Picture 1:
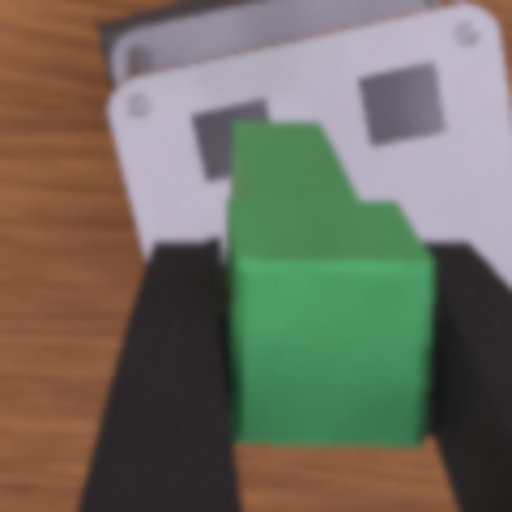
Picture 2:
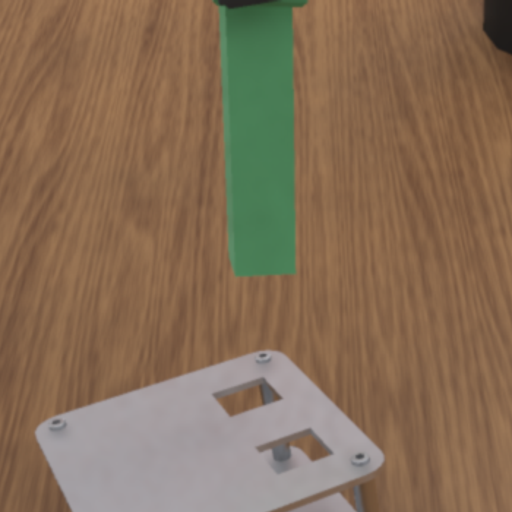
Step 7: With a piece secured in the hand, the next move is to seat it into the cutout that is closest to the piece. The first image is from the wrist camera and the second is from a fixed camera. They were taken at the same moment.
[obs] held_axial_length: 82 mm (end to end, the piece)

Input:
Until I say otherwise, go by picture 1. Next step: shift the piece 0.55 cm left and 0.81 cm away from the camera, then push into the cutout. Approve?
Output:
No. Tilt the piece's tail end 9° away from the camera, pivoting on its tip. Turn it 13° counterclockwise, as seen from its tail end. Then make that move, and slide it straight in.
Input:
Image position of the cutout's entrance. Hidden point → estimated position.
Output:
(235, 141)
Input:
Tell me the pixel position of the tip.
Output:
(275, 164)
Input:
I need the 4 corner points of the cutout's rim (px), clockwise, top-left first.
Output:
(190, 114), (265, 97), (280, 167), (206, 183)
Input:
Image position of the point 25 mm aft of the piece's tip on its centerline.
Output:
(287, 206)
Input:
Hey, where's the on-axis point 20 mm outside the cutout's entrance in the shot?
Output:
(244, 184)
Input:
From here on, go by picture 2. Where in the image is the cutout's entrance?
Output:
(247, 396)
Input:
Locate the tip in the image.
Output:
(261, 265)
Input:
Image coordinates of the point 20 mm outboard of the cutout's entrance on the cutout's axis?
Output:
(231, 322)
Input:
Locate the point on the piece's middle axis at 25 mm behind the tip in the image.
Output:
(258, 155)
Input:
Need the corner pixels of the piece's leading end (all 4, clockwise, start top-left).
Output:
(228, 256), (286, 254), (295, 273), (235, 276)
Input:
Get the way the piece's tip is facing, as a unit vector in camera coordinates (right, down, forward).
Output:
[-0.05, 0.89, 0.46]
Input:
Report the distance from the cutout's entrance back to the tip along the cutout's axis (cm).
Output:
3.41
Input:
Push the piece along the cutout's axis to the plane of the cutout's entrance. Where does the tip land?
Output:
(286, 395)
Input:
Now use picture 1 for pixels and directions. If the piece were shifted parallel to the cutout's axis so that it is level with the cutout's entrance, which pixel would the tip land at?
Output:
(256, 92)
